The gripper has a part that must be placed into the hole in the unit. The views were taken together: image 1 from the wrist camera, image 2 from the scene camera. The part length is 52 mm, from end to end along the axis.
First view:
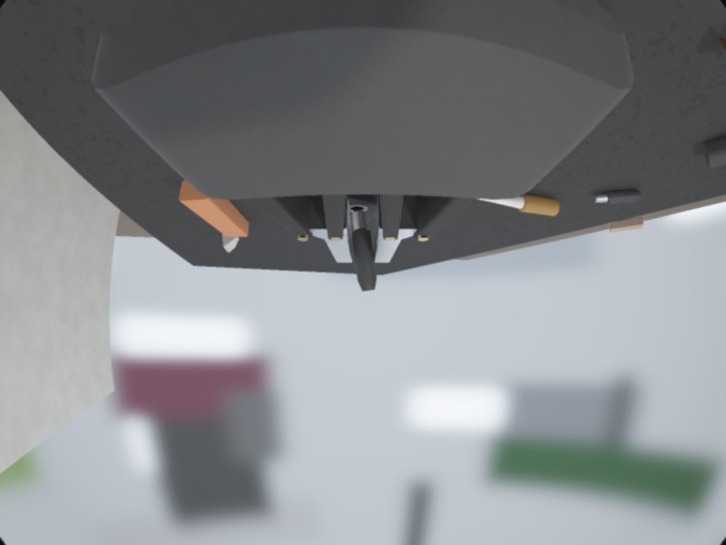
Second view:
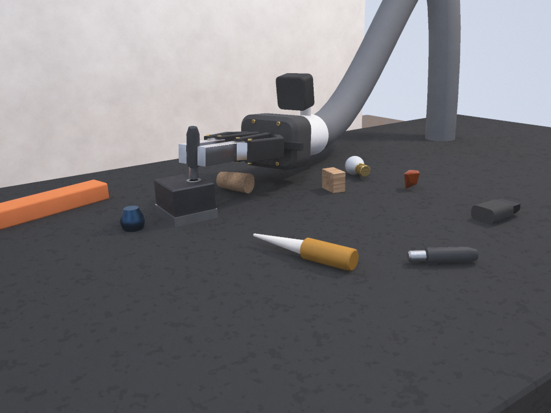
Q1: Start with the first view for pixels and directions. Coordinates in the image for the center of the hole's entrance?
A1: (357, 208)

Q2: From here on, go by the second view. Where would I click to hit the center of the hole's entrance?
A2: (193, 180)

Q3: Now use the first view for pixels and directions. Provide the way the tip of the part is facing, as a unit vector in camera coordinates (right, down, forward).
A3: [-0.13, -0.99, 0.05]

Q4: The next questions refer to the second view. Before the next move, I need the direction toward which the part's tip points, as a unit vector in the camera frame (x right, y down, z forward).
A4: [-0.05, 0.90, 0.44]

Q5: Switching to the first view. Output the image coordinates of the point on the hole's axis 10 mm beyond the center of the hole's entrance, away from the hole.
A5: (357, 223)

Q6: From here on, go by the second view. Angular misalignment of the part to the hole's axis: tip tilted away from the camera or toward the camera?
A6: Away

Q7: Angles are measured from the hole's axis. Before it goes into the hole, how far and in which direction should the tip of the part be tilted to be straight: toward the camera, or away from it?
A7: 8° toward the camera

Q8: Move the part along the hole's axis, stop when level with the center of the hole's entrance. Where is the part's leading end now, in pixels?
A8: (194, 180)

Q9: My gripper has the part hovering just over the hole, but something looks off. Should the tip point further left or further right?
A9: Further right.

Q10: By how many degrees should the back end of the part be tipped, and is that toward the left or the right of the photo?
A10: 3°, toward the left.

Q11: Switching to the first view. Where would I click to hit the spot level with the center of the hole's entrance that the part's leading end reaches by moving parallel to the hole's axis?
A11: (358, 208)

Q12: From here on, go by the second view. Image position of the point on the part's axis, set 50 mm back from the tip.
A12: (192, 129)

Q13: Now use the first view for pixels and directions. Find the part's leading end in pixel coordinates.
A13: (358, 211)

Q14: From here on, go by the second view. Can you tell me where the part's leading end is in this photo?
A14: (193, 178)

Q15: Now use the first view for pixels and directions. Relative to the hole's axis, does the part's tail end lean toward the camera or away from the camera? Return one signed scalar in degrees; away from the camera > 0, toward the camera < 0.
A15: 4
